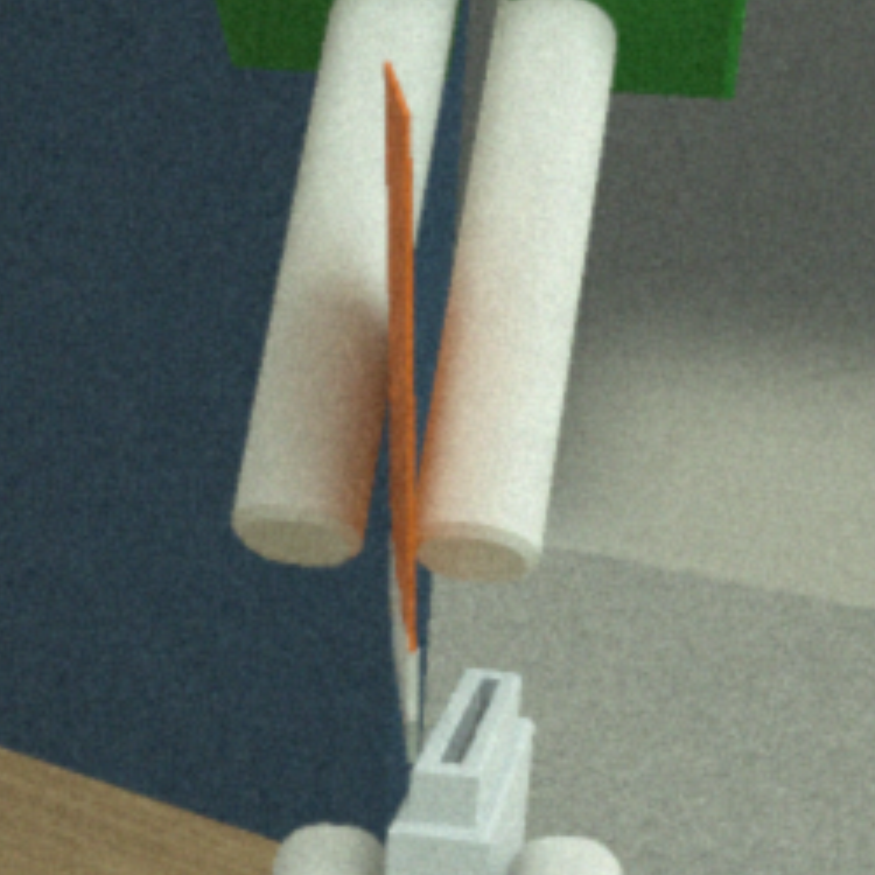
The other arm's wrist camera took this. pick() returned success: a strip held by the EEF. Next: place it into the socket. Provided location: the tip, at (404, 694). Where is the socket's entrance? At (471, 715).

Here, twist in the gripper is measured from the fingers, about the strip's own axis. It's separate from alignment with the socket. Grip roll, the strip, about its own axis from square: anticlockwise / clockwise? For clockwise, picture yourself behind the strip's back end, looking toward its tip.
Anticlockwise
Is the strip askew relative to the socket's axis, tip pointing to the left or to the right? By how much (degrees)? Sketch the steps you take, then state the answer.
Tip at (404, 694)
30 mm back along its center line: (399, 348)
If it were straight, that would be at (421, 336)
The difference has a component of 19.6 px to the left
At about 12.54 px/mm, that's 19.6 / 12.54 = 1.6 mm
Its back end leans asin(1.6 / 30) = 3° that way, so its tip points to the right
Final answer: 3° right
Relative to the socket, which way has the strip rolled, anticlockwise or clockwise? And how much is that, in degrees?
14° anticlockwise
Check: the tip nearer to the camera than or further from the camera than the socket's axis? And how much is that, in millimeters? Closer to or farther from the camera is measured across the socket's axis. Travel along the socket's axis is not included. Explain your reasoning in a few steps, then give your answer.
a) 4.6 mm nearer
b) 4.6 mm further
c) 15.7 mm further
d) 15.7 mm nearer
Tip at (404, 694), socket at (471, 715)
Gap along the axis ≈ 3.0 mm
Pushed straight in, it lands at (402, 726)
Its miss has a component of 16.0 px nearer to the camera
Scale that way ≈ 3.51 px/mm
Offset = 16.0 / 3.51 = 4.6 mm
Final answer: a
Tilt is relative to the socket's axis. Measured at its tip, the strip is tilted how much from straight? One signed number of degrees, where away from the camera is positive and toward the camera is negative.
+9°
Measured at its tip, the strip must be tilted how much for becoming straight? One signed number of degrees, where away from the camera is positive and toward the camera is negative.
-9°
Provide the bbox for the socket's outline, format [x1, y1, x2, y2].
[438, 674, 499, 763]
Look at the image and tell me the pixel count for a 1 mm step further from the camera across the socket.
3.4
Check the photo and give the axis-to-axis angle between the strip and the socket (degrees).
10
